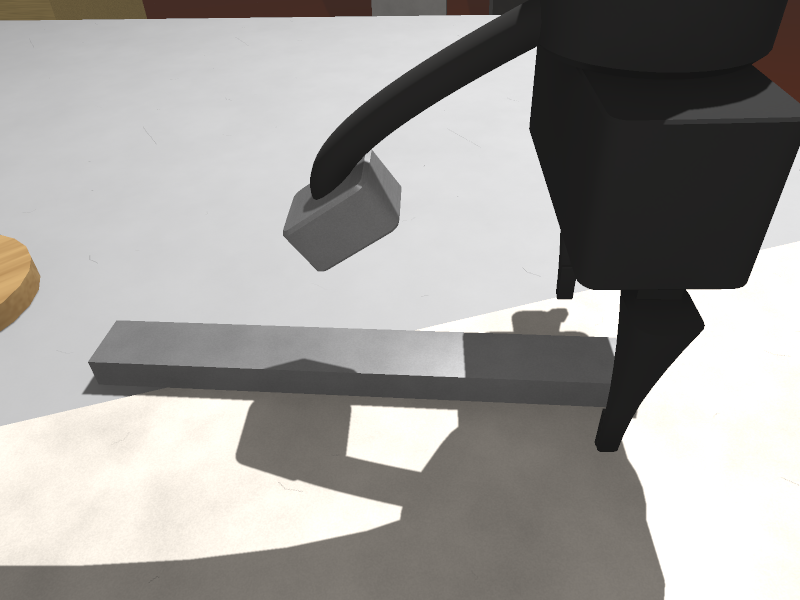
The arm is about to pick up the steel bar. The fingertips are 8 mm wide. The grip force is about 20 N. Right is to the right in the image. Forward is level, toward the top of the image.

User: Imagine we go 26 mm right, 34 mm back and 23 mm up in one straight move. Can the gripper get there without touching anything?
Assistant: Yes.
